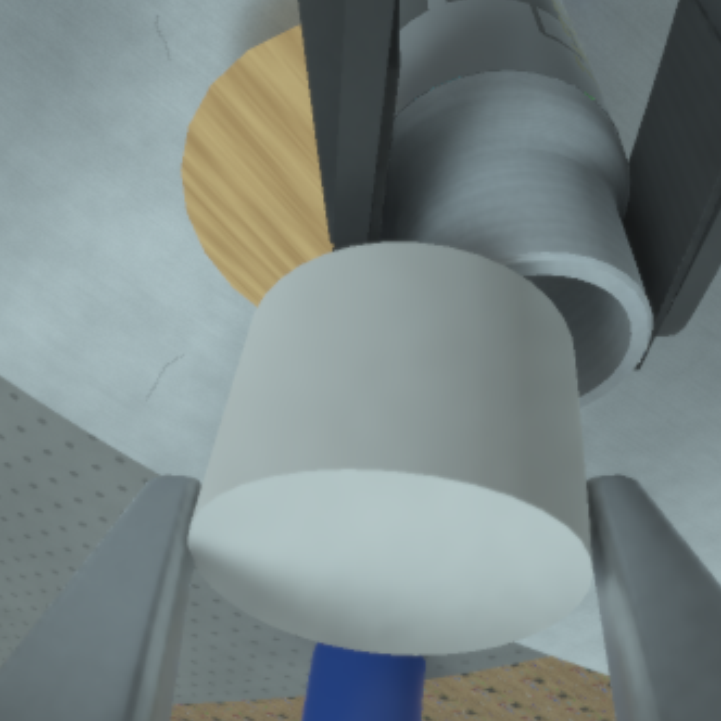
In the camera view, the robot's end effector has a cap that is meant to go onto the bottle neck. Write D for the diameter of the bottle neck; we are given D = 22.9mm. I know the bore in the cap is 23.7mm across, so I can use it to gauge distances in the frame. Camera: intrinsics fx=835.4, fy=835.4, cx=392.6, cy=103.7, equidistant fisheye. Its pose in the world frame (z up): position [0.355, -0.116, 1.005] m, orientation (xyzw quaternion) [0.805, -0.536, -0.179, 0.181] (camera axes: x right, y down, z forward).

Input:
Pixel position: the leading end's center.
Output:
x=410, y=364
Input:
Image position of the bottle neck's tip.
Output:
x=527, y=350
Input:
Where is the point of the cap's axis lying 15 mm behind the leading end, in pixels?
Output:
x=394, y=512
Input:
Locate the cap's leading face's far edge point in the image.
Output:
x=426, y=459
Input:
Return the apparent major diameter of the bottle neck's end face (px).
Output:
248
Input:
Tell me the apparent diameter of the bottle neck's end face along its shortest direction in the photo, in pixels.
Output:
158
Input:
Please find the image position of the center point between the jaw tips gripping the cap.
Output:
x=393, y=496
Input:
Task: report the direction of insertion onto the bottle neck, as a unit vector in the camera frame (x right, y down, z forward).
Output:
[-0.01, -0.53, 0.85]
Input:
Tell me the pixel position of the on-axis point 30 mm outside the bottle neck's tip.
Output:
x=578, y=676
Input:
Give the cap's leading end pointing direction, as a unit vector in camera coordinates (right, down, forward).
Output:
[0.09, -0.50, 0.86]
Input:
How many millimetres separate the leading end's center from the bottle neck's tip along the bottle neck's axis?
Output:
1.6 mm
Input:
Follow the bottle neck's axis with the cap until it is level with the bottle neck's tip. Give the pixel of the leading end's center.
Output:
x=409, y=350
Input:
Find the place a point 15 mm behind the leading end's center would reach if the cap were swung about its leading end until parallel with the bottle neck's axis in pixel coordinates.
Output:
x=415, y=516
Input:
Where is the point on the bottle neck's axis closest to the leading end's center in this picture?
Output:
x=529, y=365
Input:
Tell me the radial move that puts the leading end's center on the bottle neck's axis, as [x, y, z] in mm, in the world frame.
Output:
[3.2, -9.8, -1.1]
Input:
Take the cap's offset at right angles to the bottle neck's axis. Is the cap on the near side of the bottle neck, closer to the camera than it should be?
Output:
Yes
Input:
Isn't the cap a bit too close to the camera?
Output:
Yes
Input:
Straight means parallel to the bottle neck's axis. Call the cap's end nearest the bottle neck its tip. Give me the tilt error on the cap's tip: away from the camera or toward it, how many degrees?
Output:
Away from the camera, 3°
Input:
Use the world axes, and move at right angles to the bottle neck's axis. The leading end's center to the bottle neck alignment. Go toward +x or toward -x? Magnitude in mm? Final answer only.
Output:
3.2 mm +x
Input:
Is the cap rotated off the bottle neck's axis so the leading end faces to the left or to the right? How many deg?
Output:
6° right
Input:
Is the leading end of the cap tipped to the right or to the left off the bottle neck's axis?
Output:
right
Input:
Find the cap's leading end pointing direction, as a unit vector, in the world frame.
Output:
[0.01, 0.01, -1.00]
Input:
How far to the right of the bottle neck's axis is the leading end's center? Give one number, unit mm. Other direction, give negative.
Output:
-10.2
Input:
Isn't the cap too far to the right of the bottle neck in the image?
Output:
No
